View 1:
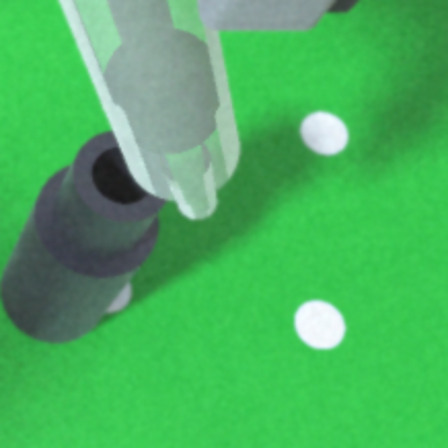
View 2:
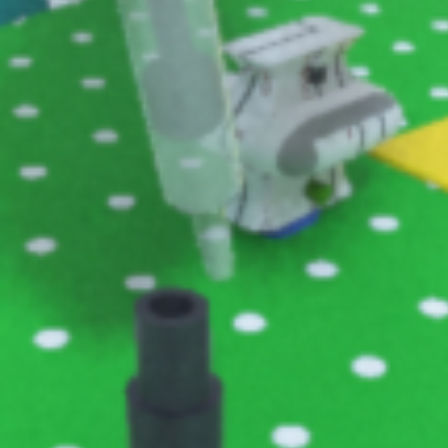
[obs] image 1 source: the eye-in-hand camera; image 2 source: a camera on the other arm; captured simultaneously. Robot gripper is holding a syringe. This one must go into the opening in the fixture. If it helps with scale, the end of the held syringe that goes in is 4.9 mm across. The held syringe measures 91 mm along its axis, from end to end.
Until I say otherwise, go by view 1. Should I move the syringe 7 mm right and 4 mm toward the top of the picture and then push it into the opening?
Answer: Not yet. That move goes the wrong way. Tilt the syringe's rear end 20 degrees right, pivoting on its tip. Move the syringe 7 mm left and 4 mm toward the top of the picture. Then slide it straight in.
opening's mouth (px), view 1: x=122, y=175
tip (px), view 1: x=197, y=201
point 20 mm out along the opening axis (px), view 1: x=166, y=101
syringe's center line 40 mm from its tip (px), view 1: x=152, y=49
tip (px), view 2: x=219, y=269
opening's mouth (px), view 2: x=171, y=305
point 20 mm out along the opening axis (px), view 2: x=167, y=174
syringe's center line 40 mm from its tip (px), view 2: x=171, y=32
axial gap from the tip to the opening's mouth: 4 mm
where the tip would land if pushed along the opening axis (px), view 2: x=219, y=291
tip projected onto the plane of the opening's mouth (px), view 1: x=188, y=212
